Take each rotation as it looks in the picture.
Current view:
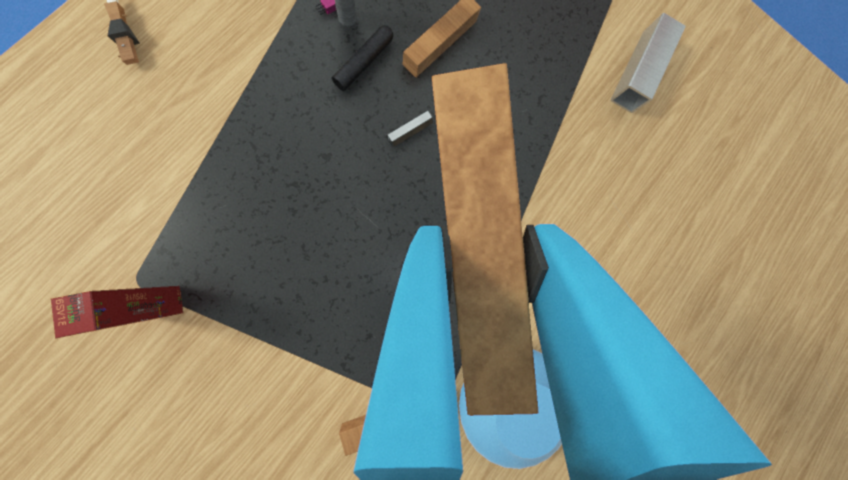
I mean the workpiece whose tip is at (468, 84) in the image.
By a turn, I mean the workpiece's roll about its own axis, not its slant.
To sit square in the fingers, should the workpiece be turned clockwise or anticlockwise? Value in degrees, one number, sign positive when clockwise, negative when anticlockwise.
7
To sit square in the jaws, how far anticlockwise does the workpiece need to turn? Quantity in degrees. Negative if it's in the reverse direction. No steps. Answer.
-7
